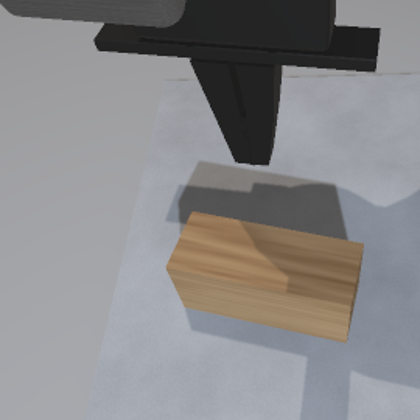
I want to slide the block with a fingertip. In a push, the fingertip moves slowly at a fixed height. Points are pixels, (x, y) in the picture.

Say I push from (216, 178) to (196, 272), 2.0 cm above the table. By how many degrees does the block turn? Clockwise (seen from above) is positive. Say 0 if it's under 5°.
-30
